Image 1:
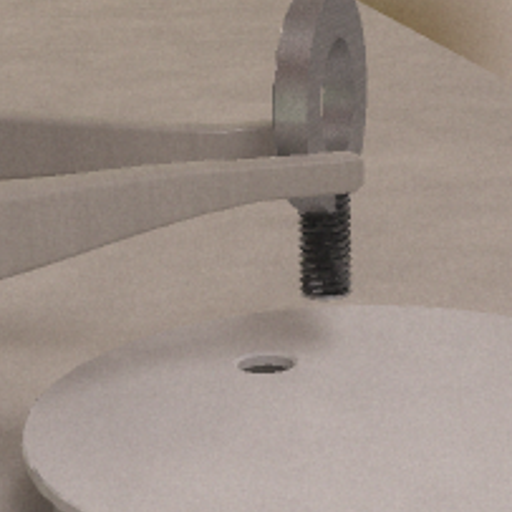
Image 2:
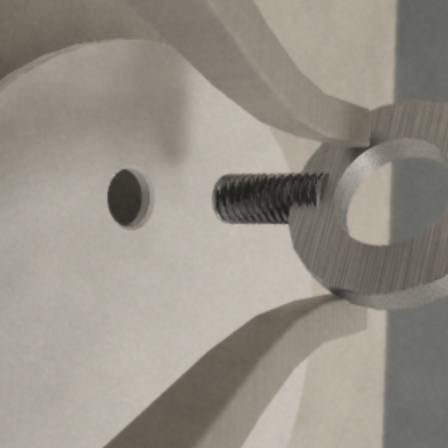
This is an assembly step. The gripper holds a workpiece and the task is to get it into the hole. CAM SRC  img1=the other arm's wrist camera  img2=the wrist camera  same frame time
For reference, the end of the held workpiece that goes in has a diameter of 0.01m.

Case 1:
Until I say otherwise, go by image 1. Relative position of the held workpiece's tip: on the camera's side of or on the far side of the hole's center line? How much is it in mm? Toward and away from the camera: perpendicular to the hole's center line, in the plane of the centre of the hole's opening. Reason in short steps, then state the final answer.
Image 1: tip at x=325, y=293, hole at x=265, y=362
Image 2: tip at x=226, y=198, hole at x=132, y=197
Let g be the gap along the axis, d the offset away from image 1's camera, and s the offset to the right in image 1
s ≈ 11.6 mm
In image 1 it looks 12.5 mm out along the axis: 0.94 g + 0.34 d - 0.01 s = 12.5
In image 2 it looks 0.4 mm across the axis (down is positive): -0.97 d + 0.24 s = 0.4
Solving: g = 12.5 mm, d = 2.5 mm
Final answer: 2.5 mm to the far side
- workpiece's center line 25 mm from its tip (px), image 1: x=323, y=162
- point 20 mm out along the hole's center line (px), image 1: x=262, y=260
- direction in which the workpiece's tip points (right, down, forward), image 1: [0.05, 0.94, 0.34]
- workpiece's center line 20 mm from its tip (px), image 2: x=316, y=198
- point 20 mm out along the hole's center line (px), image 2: x=221, y=197
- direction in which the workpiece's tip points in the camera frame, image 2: [-0.93, 0.01, 0.37]
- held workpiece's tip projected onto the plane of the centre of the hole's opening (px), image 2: x=174, y=199
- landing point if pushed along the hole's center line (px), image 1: x=326, y=356
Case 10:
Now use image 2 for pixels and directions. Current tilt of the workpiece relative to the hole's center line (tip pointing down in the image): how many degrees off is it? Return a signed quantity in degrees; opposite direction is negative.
0
